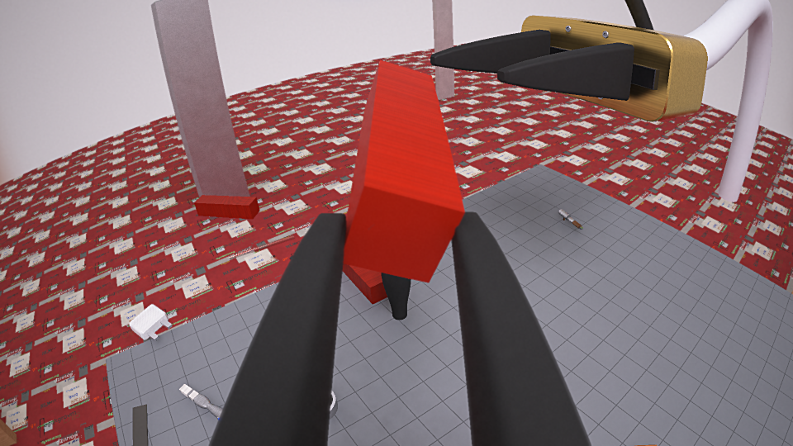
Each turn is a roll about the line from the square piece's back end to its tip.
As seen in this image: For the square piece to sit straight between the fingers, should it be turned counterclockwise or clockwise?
Counterclockwise
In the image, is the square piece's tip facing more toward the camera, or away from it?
Away
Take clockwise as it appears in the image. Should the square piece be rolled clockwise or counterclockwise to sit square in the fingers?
Counterclockwise
